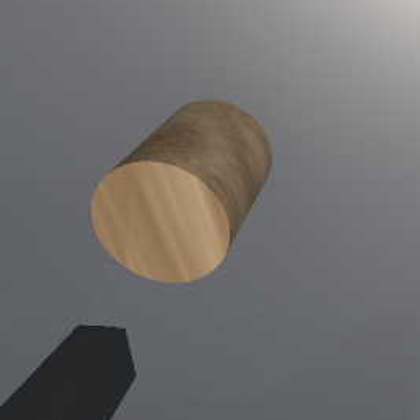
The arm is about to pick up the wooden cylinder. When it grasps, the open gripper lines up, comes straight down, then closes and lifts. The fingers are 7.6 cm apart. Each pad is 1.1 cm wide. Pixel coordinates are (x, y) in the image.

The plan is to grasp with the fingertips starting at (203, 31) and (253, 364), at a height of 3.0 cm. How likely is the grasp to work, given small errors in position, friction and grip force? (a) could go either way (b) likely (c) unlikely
a
